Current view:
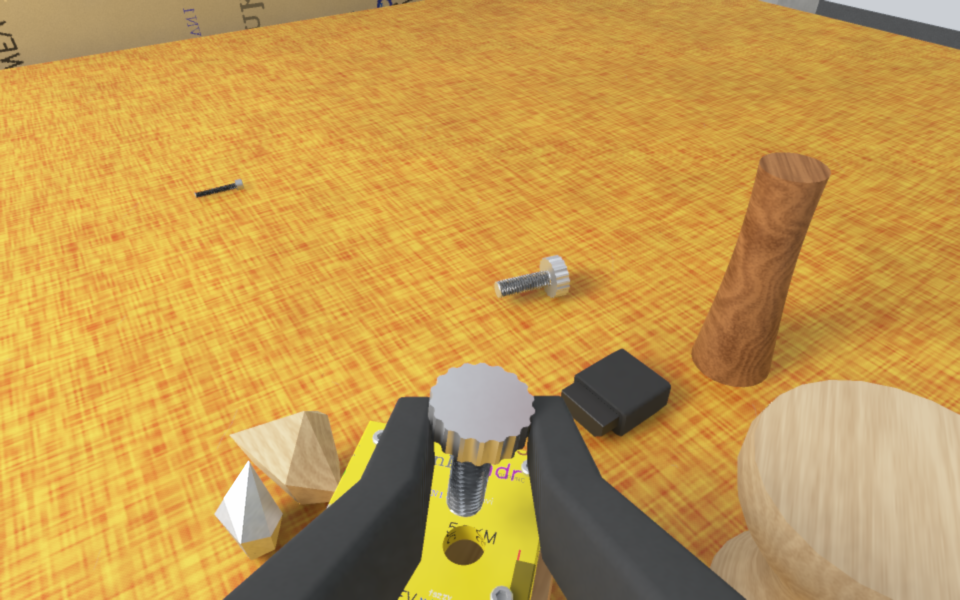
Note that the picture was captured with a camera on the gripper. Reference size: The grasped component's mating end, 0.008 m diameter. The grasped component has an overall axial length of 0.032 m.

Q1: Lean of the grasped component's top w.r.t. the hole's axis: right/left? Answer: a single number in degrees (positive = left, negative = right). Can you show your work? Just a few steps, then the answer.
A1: Lower end at [464, 501]
30 mm back along its center line: [481, 406]
If it were straight, that would be at [461, 405]
The difference has a component of 20.5 px right
At about 5.5 px/mm, that's 20.5 / 5.5 = 3.7 mm
Its top leans asin(3.7 / 30) = 7° that way, so its lower end points left
So: -7
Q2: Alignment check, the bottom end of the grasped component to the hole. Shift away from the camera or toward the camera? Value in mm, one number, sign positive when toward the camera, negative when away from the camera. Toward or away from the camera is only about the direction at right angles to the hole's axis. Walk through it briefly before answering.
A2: Lower end at [464, 501], hole at [464, 544]
Gap along the axis ≈ 11.8 mm
Pushed straight in, it lands at [465, 532]
Its miss has a component of 12.4 px away from the camera
Scale that way ≈ 4.16 px/mm
Offset = 12.4 / 4.16 = 3.0 mm
So: 3.0
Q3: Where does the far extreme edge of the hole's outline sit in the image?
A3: [463, 525]
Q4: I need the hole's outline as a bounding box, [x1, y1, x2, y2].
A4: [442, 525, 485, 565]
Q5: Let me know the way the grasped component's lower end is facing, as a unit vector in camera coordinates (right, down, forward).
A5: [-0.12, 0.78, 0.62]
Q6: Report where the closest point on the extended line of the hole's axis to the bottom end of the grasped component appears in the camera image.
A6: [462, 514]
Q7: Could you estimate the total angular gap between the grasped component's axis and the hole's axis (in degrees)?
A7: 7°
